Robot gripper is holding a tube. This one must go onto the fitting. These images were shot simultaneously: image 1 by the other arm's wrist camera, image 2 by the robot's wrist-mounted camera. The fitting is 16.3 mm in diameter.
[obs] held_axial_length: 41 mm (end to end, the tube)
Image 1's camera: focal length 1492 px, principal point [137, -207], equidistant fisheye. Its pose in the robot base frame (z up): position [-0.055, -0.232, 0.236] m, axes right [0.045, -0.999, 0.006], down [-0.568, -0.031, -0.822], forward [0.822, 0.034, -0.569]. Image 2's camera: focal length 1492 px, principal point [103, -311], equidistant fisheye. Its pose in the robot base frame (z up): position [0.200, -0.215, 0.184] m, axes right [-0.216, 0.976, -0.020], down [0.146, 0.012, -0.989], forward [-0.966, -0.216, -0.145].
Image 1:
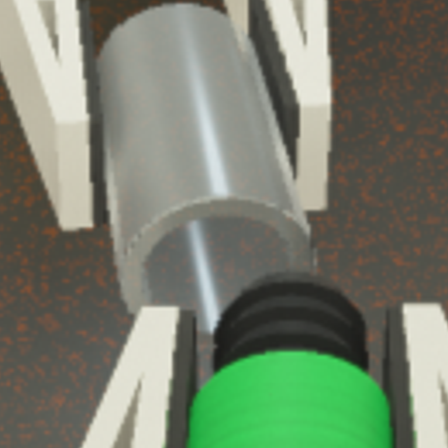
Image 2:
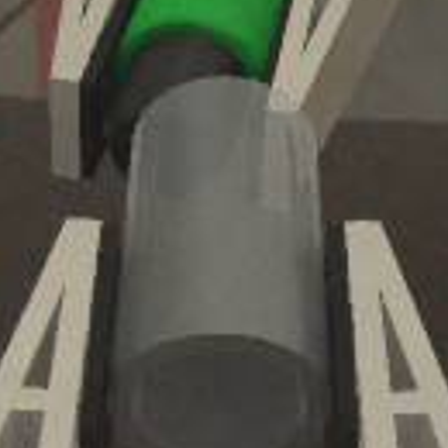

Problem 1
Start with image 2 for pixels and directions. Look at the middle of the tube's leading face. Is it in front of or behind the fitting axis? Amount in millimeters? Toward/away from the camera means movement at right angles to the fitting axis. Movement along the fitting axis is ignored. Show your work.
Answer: Image 2: leading end at [224, 147], fitting at [161, 155]
Image 1: leading end at [218, 275], fitting at [290, 315]
Let g be the gap along the axis, d the offset away from image 2's camera, and s the offset to the right in image 2
s ≈ 6.7 mm
In image 2 it looks -3.2 mm out along the axis: 0.65 g + 0.76 d - 0.02 s = -3.2
In image 1 it looks 4.4 mm out along the axis: 0.67 g - 0.73 d - 0.15 s = 4.4
Solving: g = 1.9 mm, d = -5.7 mm
Answer: 5.7 mm in front

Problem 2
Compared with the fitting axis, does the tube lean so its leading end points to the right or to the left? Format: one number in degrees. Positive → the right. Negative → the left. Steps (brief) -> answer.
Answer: Leading end at [224, 147]
30 mm back along its center line: [220, 331]
If it were straight, that would be at [169, 325]
The difference has a component of 50.4 px to the right
At about 9.89 px/mm, that's 50.4 / 9.89 = 5.1 mm
Its rear end leans asin(5.1 / 30) = 10° that way, so its leading end points to the left
Answer: -10

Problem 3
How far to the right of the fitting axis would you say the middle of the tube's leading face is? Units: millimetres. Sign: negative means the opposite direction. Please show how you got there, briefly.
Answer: Leading end at [224, 147], fitting at [161, 155]
Gap along the axis ≈ 1.9 mm
Pushed straight on, it lands at [227, 138]
Its miss has a component of 56.5 px to the right
Scale that way ≈ 8.39 px/mm
Offset = 56.5 / 8.39 = 6.7 mm
Answer: +6.7
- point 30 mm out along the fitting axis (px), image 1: [290, 153]
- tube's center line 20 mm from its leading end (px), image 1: [195, 167]
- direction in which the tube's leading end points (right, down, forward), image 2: [0.08, -0.37, 0.93]
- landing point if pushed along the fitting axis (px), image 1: [217, 286]
